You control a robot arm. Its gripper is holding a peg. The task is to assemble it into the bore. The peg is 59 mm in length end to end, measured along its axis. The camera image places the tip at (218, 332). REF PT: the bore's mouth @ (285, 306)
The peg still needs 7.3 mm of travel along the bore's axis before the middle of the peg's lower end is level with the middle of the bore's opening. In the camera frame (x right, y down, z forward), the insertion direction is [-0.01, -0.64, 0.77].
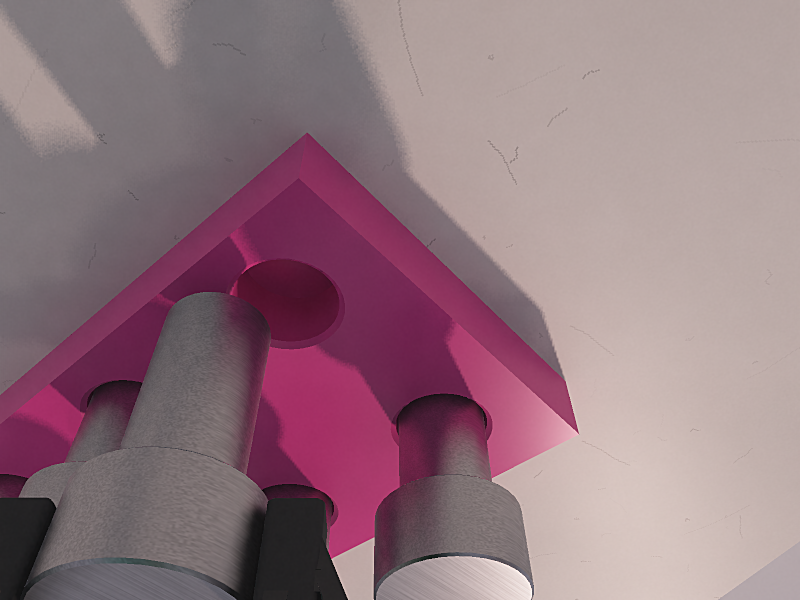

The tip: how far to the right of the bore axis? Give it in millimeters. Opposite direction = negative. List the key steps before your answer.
Tip at (218, 332), bore at (285, 306)
Gap along the axis ≈ 7.3 mm
Pushed straight in, it lands at (224, 308)
Its miss has a component of 58.7 px to the left
Scale that way ≈ 4.95 px/mm
Offset = 58.7 / 4.95 = 11.9 mm
So: -11.9
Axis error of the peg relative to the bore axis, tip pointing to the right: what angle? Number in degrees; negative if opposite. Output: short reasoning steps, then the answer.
Tip at (218, 332)
50 mm back along its center line: (156, 564)
If it were straight, that would be at (156, 564)
The difference has a component of 0.0 px to the left
At about 7.11 px/mm, that's 0.0 / 7.11 = 0.0 mm
Its rear end leans asin(0.0 / 50) = 0° that way
So: 0
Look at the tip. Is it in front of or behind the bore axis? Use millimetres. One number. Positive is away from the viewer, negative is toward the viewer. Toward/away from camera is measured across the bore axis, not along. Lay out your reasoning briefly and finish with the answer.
Tip at (218, 332), bore at (285, 306)
Gap along the axis ≈ 7.3 mm
Pushed straight in, it lands at (224, 308)
Its miss has a component of 14.5 px away from the viewer
Scale that way ≈ 3.65 px/mm
Offset = 14.5 / 3.65 = 4.0 mm
So: 4.0
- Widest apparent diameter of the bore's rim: 109 px
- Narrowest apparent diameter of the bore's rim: 81 px
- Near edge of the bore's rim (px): (295, 264)
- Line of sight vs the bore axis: 41°
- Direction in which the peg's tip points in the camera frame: [-0.01, -0.64, 0.77]
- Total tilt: 0°
